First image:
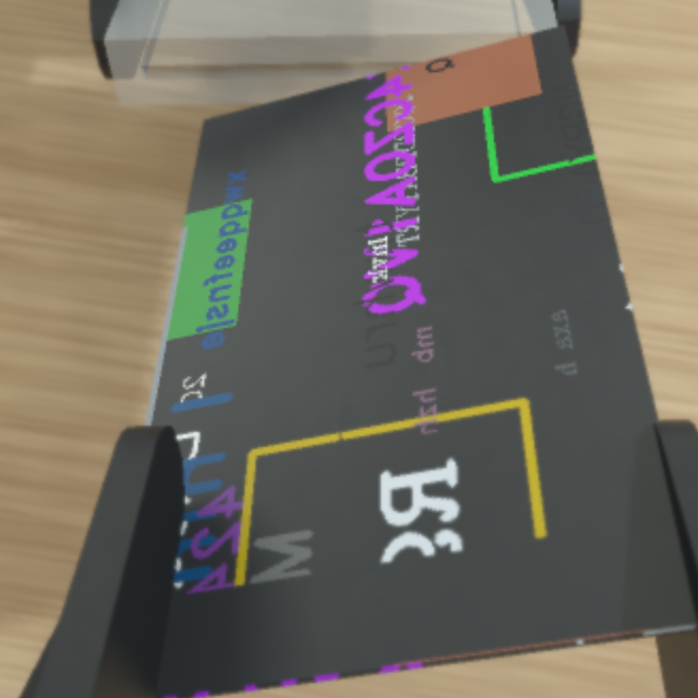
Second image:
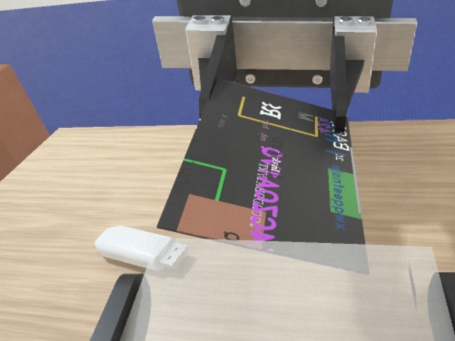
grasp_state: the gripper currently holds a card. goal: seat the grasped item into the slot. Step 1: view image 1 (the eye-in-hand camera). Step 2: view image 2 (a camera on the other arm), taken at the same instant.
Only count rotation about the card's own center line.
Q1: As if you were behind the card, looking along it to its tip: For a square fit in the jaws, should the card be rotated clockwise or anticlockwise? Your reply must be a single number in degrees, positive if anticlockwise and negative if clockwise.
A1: -16
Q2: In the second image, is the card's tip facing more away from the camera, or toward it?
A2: toward
